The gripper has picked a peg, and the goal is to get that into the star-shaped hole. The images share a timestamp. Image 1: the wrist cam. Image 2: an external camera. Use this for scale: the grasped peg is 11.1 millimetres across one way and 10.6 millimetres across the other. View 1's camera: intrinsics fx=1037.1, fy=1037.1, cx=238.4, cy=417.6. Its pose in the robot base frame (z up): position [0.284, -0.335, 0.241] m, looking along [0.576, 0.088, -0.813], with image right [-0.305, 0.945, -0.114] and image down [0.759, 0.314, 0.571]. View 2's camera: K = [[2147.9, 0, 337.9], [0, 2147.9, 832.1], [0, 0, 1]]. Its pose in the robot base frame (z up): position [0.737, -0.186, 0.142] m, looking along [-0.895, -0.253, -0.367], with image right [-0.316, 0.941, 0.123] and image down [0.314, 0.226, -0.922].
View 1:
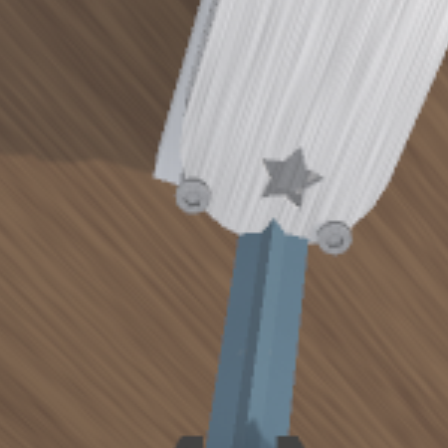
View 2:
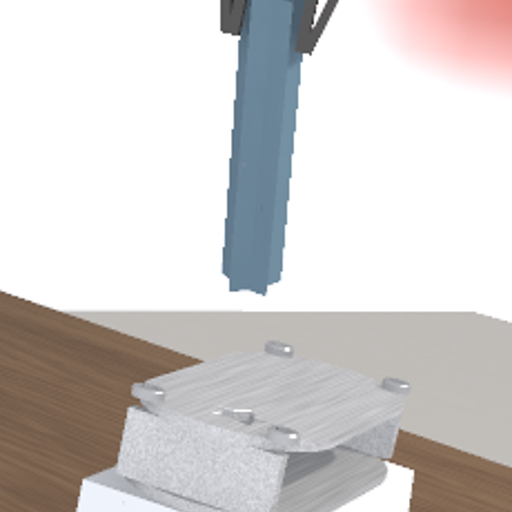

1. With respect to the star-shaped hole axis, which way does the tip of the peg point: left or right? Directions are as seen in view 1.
Right

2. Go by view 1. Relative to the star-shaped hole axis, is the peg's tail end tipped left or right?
Left

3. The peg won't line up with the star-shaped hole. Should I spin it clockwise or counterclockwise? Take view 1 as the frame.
Spin it 17.8° clockwise.

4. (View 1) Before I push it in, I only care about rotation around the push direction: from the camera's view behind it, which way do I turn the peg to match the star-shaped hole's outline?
Clockwise

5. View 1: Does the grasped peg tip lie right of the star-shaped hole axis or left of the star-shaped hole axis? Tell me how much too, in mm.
Left, 3.4 mm

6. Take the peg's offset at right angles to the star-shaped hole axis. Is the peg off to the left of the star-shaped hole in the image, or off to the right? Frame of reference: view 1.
It's off to the left.

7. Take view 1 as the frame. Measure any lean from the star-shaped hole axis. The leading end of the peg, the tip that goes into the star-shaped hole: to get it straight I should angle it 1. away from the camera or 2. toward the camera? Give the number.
1

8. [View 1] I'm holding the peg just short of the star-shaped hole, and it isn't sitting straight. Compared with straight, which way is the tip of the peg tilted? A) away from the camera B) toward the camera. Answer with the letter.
B
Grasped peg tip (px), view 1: (273, 243)
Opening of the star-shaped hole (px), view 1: (289, 178)
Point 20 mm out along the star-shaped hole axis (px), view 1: (293, 230)
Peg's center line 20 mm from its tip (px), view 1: (261, 340)
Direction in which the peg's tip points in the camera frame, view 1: [0.11, -0.82, 0.56]
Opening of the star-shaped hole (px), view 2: (239, 415)
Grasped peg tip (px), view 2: (250, 282)
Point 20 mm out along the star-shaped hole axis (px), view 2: (263, 310)
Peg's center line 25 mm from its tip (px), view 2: (261, 153)
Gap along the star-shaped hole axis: 24.4 mm
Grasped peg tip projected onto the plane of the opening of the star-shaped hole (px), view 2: (221, 411)
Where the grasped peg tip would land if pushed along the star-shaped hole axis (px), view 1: (270, 179)
